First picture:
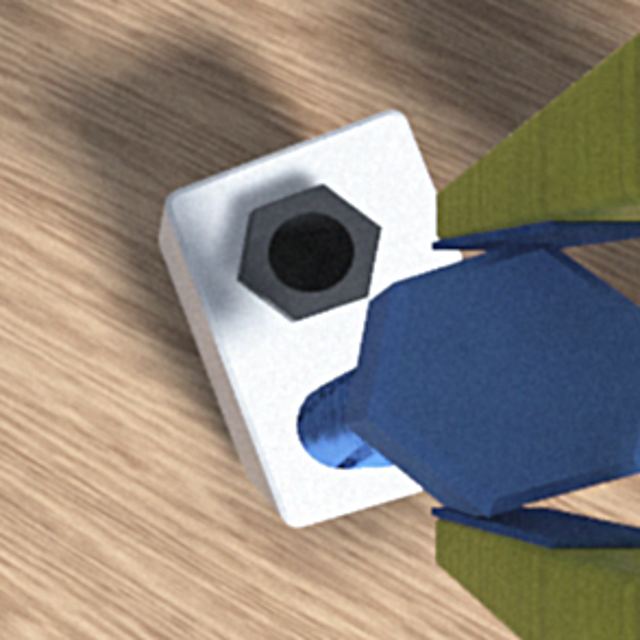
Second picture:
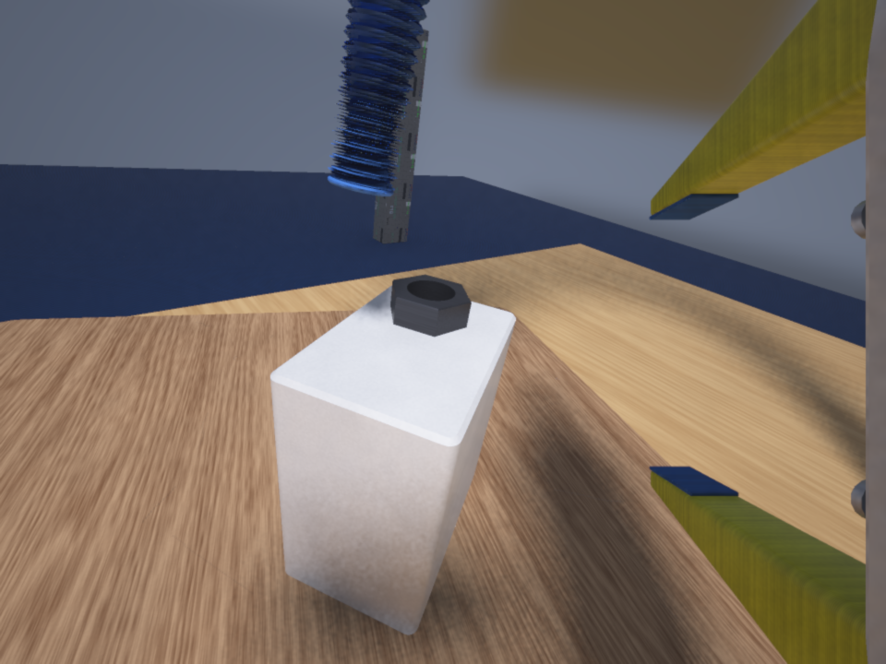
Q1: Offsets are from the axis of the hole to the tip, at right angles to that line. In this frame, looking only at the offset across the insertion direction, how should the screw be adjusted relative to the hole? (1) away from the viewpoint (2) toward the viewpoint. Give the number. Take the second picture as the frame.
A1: 1

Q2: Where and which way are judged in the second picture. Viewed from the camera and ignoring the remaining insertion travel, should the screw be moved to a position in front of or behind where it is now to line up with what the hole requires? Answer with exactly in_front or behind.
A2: behind

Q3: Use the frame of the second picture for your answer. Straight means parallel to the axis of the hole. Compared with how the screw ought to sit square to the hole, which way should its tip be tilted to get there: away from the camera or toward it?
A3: Away from the camera

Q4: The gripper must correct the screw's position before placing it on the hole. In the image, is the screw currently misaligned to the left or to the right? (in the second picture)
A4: To the left

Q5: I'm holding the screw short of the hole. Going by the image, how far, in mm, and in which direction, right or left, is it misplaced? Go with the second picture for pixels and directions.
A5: 22.2 mm, left

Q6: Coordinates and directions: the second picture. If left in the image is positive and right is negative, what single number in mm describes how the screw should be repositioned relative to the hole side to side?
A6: -22.2 mm

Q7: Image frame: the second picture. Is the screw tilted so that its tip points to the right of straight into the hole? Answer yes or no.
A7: no

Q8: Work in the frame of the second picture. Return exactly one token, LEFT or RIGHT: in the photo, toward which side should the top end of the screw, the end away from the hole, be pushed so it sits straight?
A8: LEFT
